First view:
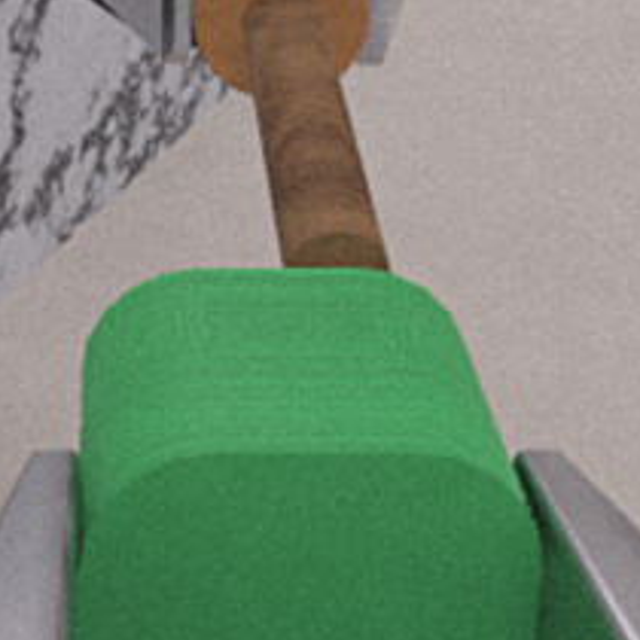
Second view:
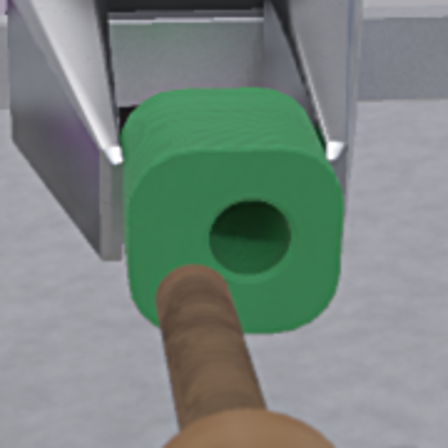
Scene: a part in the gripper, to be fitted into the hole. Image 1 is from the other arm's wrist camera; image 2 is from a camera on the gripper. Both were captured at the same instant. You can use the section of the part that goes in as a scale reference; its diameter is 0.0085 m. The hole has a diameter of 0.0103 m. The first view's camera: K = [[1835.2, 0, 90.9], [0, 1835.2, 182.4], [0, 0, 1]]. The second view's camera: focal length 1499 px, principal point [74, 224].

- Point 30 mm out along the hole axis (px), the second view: [285, 355]
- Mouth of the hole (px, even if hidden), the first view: [244, 421]
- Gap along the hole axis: 19 mm
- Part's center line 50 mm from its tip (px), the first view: [280, 16]
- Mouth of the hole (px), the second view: [250, 240]
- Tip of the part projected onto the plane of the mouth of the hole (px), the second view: [179, 230]

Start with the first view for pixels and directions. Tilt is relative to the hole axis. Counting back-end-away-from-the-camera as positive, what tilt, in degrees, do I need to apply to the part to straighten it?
6 degrees

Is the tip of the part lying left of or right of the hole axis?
Right

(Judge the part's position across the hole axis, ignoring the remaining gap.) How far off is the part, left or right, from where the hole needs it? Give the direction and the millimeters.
9 mm right
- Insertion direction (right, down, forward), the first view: [0.00, 0.40, -0.91]
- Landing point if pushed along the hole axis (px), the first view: [371, 401]
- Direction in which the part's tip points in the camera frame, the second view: [-0.01, -0.30, 0.95]
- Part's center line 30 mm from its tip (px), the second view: [221, 413]
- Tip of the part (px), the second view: [192, 299]
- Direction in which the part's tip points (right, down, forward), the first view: [0.00, 0.49, -0.87]

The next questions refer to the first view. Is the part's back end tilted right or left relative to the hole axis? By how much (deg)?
Right, 1°
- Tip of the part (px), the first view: [337, 277]

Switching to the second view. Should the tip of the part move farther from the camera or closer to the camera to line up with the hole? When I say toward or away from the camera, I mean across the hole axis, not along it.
Farther

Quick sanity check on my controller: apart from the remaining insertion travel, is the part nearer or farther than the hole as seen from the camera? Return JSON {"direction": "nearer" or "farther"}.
{"direction": "nearer"}

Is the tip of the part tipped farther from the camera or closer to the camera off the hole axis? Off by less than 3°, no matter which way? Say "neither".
Farther

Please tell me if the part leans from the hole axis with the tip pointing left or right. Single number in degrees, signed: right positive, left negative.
-1
